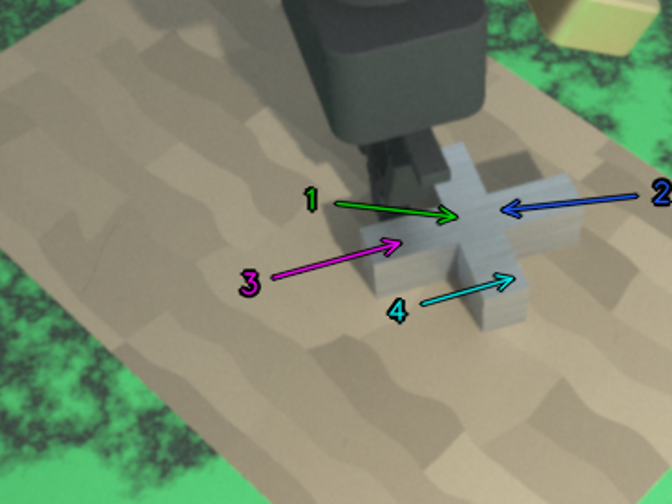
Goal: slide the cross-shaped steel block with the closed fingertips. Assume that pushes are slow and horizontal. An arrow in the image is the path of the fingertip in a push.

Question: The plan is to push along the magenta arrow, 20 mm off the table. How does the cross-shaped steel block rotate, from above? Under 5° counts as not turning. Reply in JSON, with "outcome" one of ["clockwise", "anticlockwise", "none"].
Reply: {"outcome": "none"}
